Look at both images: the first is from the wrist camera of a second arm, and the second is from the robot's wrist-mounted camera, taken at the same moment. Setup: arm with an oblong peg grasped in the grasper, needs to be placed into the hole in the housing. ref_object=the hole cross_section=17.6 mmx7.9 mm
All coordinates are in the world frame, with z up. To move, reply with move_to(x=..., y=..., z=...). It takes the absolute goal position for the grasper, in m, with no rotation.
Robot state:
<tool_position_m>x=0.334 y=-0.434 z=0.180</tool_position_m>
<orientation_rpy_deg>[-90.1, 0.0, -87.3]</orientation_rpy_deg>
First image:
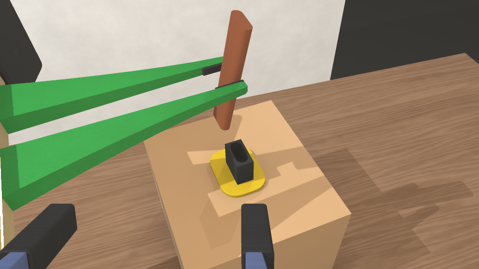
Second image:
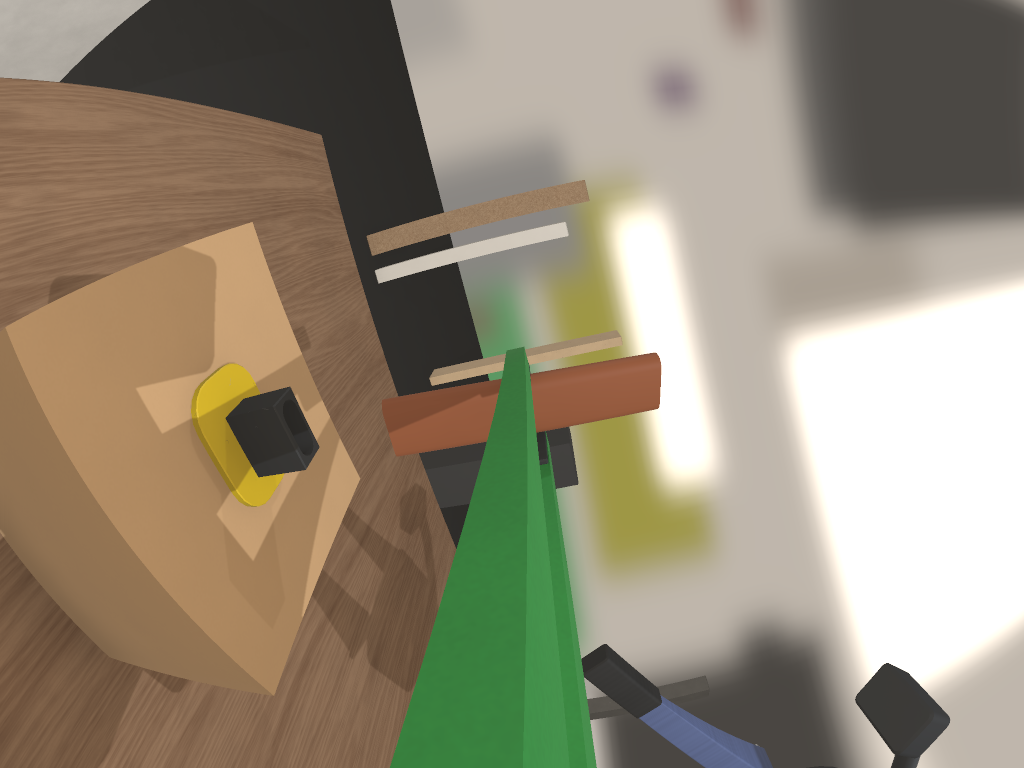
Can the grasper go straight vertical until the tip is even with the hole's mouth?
move_to(x=0.334, y=-0.434, z=0.148)

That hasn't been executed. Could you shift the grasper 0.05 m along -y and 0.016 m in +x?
move_to(x=0.350, y=-0.484, z=0.180)
